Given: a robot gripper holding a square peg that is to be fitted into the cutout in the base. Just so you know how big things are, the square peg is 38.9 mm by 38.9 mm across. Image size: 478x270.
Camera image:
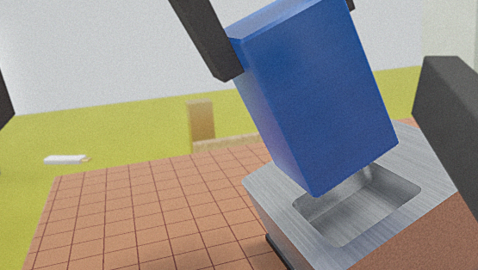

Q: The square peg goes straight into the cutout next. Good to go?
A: Yes. It's lined up and straight, so guide it straight in.
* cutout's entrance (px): (351, 196)
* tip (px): (333, 156)
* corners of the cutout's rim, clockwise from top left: (289, 203), (362, 156), (425, 189), (337, 250)
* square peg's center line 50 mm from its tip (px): (283, 45)
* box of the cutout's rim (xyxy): [289, 156, 425, 250]
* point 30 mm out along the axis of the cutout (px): (326, 138)
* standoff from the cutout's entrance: 21.4 mm
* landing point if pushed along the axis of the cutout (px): (351, 197)
